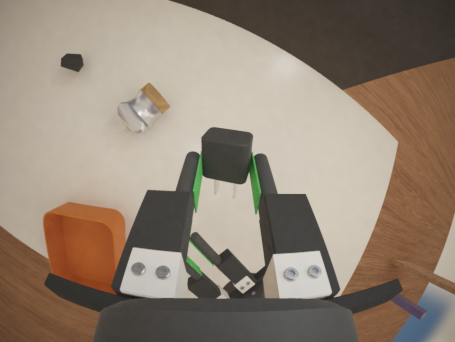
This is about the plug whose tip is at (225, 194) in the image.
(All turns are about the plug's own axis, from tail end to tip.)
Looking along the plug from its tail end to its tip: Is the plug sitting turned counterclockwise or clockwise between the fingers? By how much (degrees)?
clockwise, 15°
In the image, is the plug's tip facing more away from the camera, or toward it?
away
